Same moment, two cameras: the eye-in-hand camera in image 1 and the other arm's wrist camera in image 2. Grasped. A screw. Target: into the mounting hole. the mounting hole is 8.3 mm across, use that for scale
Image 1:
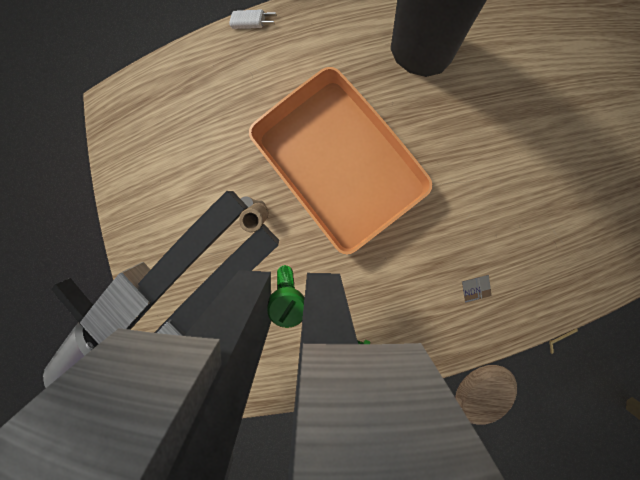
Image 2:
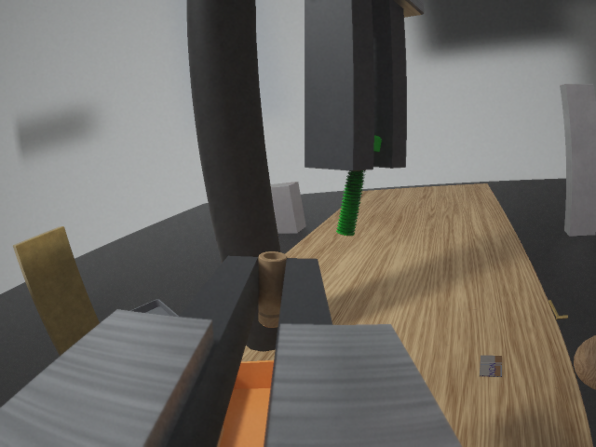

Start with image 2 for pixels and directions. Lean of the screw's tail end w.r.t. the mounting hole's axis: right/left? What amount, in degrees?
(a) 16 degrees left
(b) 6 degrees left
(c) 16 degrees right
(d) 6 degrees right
d

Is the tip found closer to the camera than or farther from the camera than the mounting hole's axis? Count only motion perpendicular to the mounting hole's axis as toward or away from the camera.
closer

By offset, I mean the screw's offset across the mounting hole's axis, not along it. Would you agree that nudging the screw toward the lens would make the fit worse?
Yes

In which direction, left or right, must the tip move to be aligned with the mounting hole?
left

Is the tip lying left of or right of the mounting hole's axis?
right

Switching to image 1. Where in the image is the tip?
(285, 272)

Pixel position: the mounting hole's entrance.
(250, 220)

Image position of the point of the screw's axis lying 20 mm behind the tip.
(285, 289)

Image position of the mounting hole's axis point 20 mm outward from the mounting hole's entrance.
(243, 227)

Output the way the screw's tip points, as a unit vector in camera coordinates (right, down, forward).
[-0.12, -0.27, 0.96]

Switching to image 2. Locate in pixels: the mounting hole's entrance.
(272, 255)

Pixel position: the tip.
(345, 233)

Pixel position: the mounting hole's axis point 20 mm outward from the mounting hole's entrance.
(274, 210)

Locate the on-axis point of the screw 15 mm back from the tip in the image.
(351, 197)

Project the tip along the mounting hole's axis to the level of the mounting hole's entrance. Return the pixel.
(342, 261)

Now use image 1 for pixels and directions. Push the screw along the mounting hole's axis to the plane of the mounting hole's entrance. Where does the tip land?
(286, 265)
